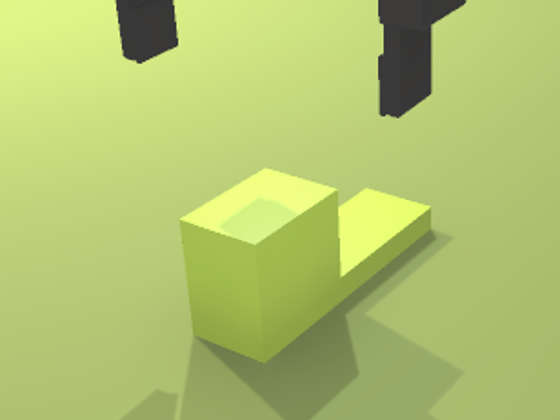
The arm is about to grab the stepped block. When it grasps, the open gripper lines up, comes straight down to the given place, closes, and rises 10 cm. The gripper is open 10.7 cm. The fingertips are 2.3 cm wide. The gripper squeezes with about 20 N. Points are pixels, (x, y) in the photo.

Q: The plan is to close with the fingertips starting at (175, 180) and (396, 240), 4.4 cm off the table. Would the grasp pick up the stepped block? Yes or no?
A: Yes
